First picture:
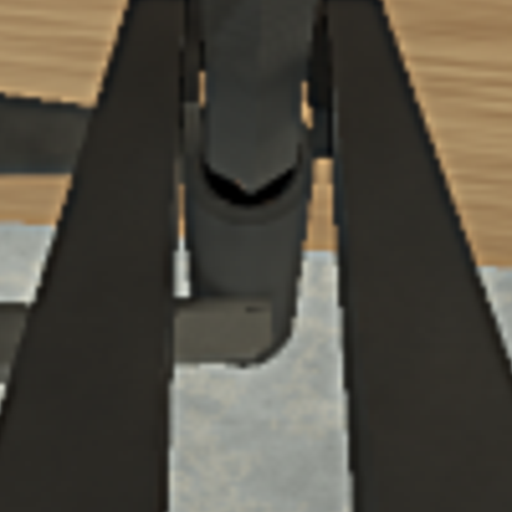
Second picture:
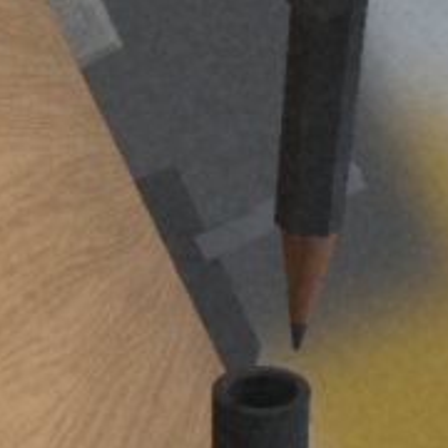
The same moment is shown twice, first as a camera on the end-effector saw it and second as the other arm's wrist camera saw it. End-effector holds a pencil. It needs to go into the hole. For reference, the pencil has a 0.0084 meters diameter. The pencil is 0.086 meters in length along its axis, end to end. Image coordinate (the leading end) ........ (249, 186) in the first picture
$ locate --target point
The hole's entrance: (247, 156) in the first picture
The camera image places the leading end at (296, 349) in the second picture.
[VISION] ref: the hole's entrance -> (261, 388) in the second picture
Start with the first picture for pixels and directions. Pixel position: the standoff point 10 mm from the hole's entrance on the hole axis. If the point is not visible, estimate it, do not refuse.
(248, 125)
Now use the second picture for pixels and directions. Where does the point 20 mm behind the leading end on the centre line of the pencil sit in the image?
(310, 200)
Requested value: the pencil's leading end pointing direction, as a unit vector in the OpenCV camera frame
[-0.06, 0.88, 0.48]
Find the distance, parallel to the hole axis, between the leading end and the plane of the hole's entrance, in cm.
0.60 cm
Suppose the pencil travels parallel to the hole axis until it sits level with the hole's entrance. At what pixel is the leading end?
(294, 389)
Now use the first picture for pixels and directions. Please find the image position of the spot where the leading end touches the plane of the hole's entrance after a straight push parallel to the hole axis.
(248, 203)
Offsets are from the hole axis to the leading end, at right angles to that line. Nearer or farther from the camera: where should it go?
farther
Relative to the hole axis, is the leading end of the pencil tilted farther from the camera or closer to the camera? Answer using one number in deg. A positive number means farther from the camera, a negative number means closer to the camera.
3
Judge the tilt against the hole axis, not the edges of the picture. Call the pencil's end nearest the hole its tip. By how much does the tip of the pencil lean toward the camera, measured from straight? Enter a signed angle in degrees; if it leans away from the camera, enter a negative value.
-3°
